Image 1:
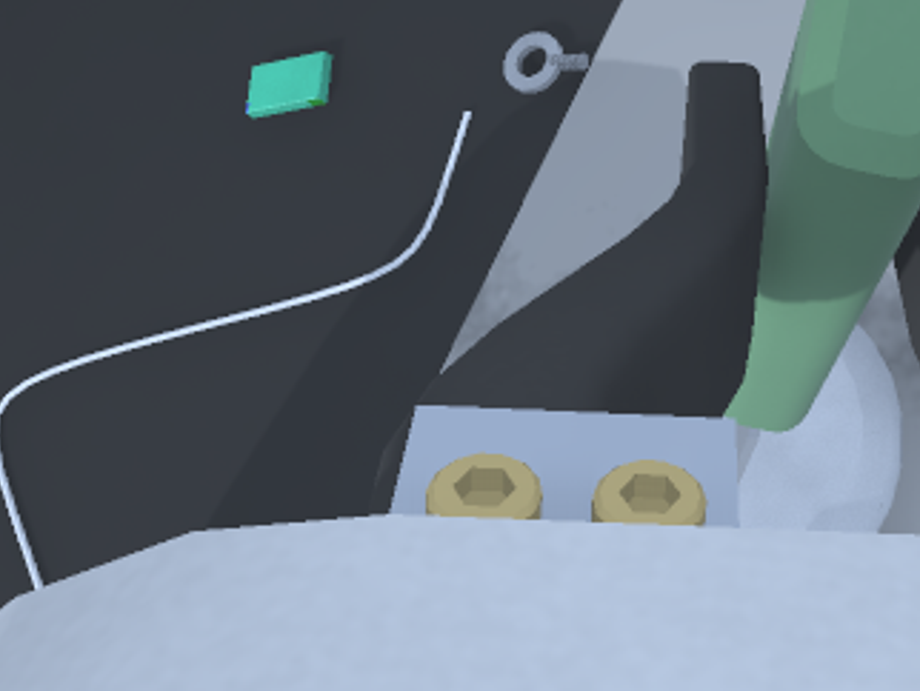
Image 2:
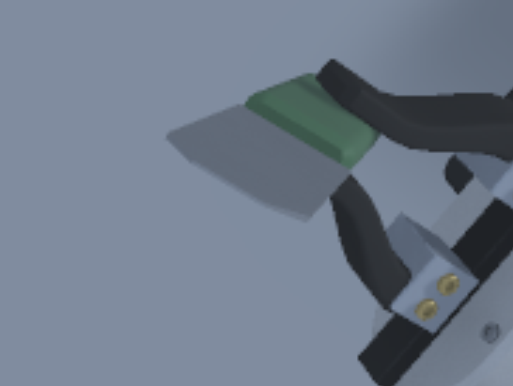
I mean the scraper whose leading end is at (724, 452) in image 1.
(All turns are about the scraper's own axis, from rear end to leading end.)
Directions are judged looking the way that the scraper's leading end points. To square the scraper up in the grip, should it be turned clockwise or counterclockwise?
counterclockwise
